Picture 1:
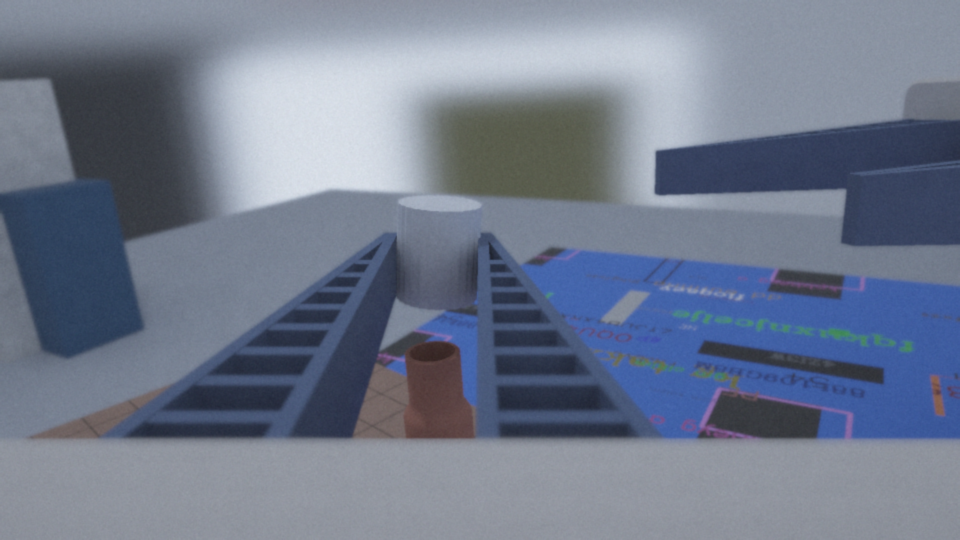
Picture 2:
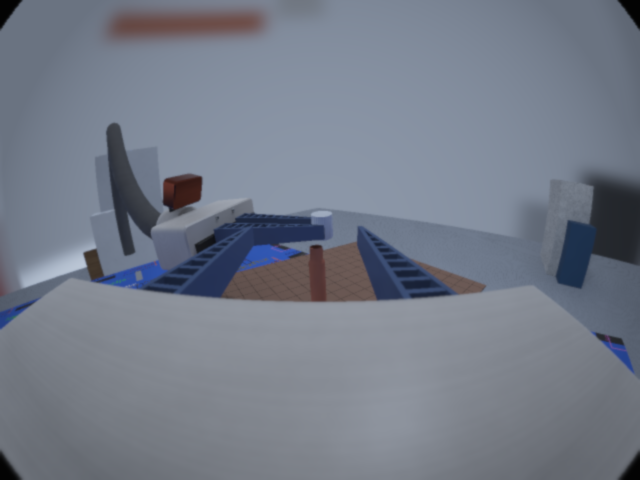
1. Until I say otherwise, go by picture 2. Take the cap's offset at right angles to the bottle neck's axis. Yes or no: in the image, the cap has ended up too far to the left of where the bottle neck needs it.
No
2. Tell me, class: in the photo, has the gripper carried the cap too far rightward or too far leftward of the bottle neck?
It has carried it too far rightward.
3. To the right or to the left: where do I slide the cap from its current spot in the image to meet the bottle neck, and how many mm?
To the left, 7.8 mm
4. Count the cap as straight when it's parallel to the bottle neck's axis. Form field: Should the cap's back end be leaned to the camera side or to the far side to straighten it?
The back end should be leaned 7° to the far side.
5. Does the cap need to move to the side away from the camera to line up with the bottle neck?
Yes
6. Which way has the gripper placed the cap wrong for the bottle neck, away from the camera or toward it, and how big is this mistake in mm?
Toward the camera, 3.5 mm.
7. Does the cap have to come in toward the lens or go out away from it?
out
